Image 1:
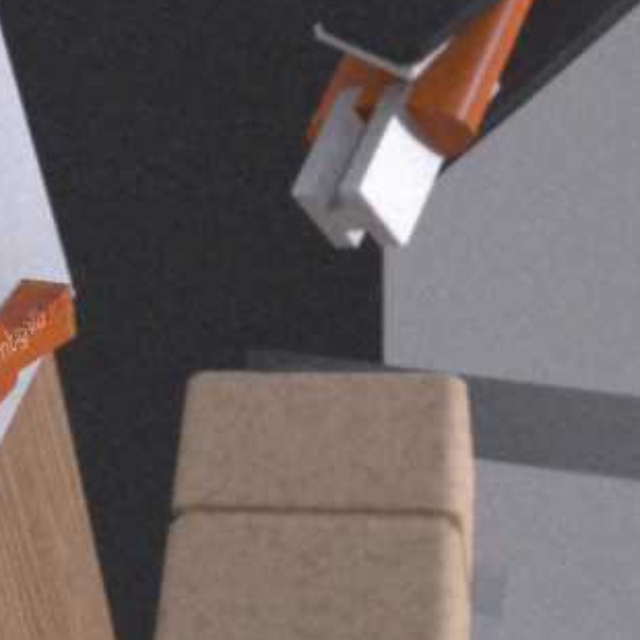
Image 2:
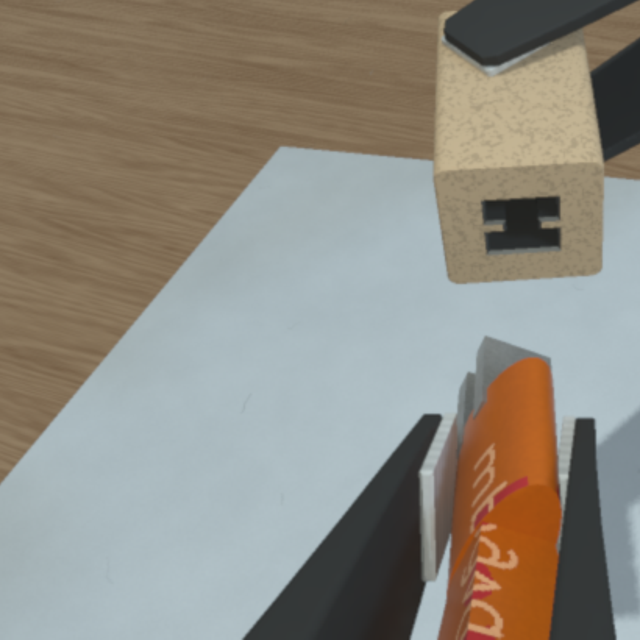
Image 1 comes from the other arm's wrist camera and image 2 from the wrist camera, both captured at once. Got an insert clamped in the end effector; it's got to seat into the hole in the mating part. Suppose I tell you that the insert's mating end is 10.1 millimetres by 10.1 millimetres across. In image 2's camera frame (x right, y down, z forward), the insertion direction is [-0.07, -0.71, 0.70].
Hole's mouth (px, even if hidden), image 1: (341, 430)
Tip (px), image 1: (347, 220)
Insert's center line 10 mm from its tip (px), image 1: (378, 152)
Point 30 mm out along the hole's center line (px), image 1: (359, 186)
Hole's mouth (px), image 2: (522, 226)
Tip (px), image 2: (504, 372)
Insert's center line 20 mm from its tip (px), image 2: (503, 464)
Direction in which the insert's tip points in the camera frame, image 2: [-0.04, -0.47, 0.88]
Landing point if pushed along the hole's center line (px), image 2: (499, 235)
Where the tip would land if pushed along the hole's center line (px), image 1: (329, 445)
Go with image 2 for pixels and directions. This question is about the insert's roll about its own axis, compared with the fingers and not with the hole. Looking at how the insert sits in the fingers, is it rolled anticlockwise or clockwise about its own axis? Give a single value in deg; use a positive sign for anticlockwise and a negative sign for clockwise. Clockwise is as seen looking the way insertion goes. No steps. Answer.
-24
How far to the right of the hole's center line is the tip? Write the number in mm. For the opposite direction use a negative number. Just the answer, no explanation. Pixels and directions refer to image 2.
-3.8
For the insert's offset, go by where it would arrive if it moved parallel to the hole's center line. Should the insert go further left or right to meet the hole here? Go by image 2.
right
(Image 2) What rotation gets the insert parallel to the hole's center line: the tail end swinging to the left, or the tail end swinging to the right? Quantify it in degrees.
1 degree right
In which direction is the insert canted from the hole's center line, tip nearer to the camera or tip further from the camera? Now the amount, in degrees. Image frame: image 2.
18 degrees further
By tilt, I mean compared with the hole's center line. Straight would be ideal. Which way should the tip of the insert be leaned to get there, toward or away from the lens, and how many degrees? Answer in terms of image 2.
Toward the lens, 18°
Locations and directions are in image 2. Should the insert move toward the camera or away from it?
toward
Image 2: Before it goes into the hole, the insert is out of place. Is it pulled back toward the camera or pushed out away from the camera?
Pushed out
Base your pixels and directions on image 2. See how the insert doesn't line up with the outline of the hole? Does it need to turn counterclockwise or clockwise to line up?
counterclockwise
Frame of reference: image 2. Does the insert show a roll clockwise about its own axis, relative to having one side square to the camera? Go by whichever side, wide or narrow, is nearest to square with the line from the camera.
Yes
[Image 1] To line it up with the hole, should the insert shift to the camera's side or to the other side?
the camera's side
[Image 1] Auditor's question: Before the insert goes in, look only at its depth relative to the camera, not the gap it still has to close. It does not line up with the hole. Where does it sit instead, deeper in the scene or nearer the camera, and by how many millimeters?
Deeper in the scene, 4.1 mm
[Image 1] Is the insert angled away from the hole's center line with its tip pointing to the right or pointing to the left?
Left
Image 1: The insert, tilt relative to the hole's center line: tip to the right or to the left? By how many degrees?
18 degrees left
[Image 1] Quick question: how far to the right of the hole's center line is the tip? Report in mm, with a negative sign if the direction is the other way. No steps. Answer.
-1.1
